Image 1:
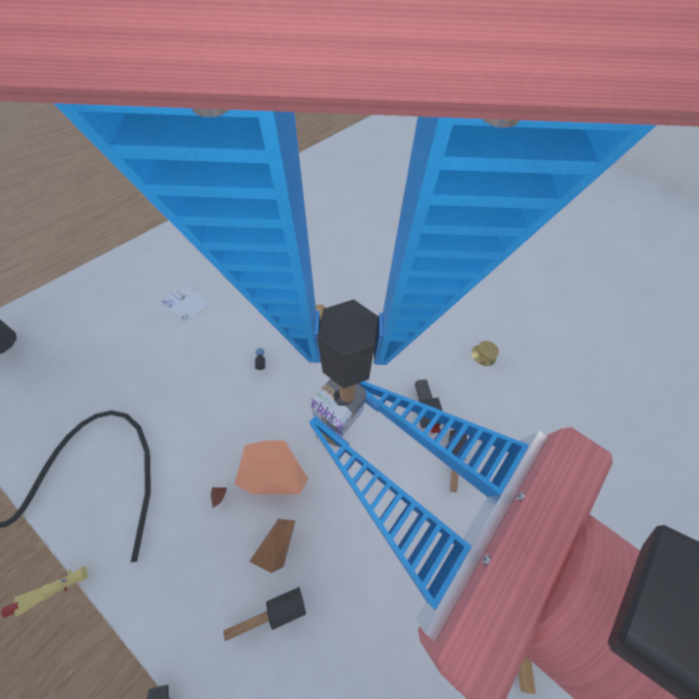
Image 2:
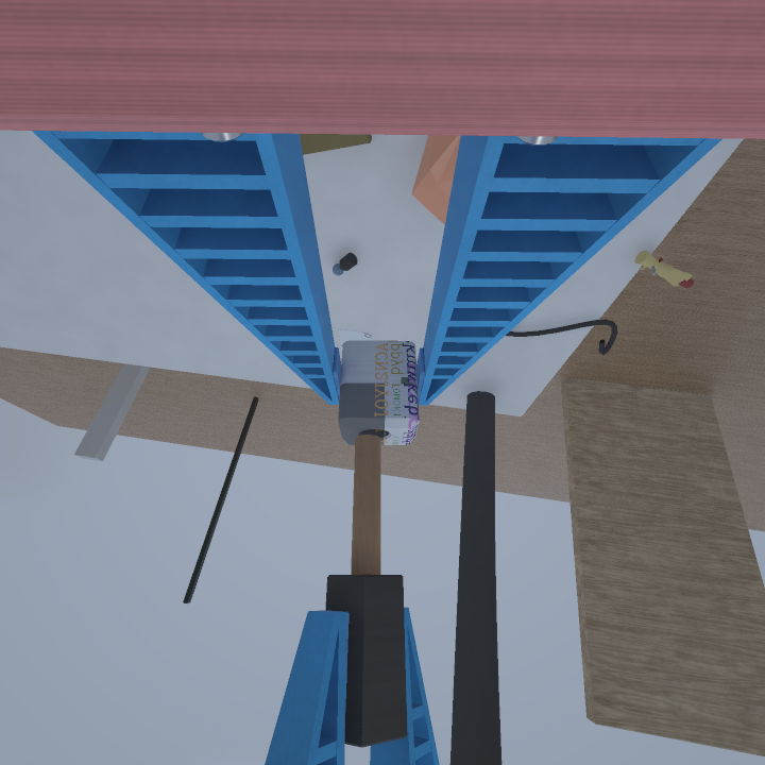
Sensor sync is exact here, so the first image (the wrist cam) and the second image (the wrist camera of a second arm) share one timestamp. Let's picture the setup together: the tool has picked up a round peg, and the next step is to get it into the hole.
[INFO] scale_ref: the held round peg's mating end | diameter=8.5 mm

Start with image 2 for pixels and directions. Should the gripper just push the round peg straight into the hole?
Not yet. Move the round peg 0.23 cm right and 0.14 cm away from the camera. Then slide it straight in.
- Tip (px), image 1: [347, 394]
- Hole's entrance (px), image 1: [342, 396]
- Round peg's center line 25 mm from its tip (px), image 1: [347, 377]
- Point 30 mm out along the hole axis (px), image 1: [342, 376]
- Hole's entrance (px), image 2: [374, 435]
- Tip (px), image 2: [367, 439]
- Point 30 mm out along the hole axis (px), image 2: [373, 529]
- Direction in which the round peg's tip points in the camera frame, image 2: [0.00, -0.89, 0.47]
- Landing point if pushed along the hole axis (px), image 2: [368, 433]
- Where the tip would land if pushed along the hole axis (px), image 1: [347, 395]
